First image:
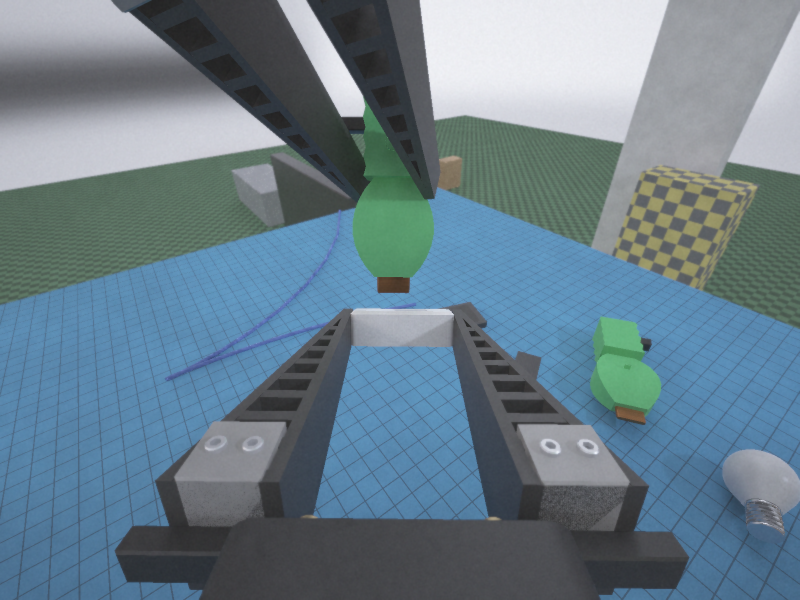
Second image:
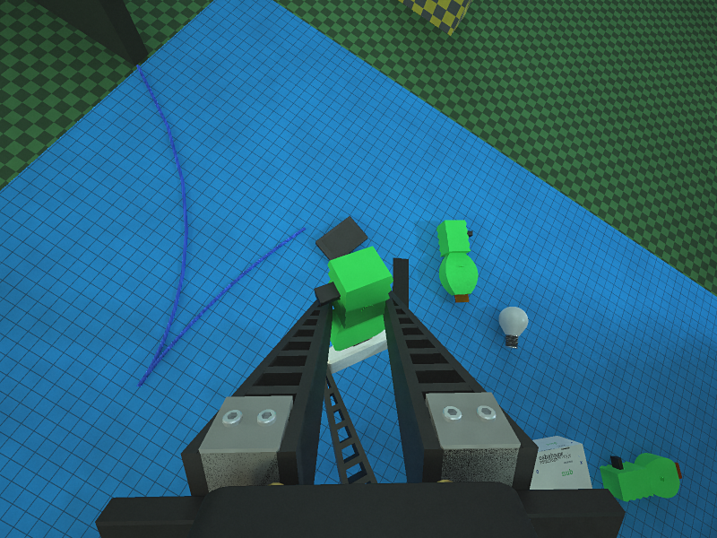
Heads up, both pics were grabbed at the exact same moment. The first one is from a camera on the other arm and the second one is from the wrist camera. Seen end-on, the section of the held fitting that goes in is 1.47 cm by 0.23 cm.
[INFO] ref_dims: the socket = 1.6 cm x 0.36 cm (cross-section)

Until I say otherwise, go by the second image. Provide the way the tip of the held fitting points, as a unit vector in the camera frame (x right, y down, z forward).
[-0.04, 0.59, 0.81]

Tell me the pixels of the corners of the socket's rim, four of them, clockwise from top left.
(350, 342), (371, 333), (373, 338), (352, 347)

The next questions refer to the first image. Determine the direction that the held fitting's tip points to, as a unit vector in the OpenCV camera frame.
[-0.01, 0.98, 0.20]

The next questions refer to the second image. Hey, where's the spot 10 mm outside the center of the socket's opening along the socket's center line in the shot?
(361, 332)

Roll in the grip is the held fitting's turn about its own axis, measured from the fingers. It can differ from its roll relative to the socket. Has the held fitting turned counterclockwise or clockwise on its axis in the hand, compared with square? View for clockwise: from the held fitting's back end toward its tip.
Counterclockwise

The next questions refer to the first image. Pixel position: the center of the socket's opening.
(409, 309)

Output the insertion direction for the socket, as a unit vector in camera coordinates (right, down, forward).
[-0.01, 1.00, 0.09]

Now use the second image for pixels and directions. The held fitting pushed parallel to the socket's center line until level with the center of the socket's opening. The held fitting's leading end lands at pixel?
(354, 350)

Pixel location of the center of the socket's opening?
(361, 340)

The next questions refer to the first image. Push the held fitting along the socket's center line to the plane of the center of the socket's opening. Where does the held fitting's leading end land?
(393, 310)

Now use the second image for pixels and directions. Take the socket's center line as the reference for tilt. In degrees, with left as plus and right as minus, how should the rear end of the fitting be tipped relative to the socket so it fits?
+3°

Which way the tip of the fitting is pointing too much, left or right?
It points too much to the left.

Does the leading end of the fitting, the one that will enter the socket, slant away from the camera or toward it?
away

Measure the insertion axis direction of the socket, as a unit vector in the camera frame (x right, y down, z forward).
[0.01, 0.67, 0.74]

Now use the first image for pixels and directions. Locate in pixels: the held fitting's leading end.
(393, 292)

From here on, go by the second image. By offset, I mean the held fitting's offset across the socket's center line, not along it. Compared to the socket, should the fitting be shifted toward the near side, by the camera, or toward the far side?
Toward the far side, 7 mm.

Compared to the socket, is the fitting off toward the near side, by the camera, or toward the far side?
Toward the near side, 7 mm.

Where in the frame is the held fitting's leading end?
(354, 343)

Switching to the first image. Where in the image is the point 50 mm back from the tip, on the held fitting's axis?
(393, 176)

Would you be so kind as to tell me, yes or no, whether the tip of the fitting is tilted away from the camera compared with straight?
Yes

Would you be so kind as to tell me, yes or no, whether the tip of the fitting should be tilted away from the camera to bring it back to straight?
No
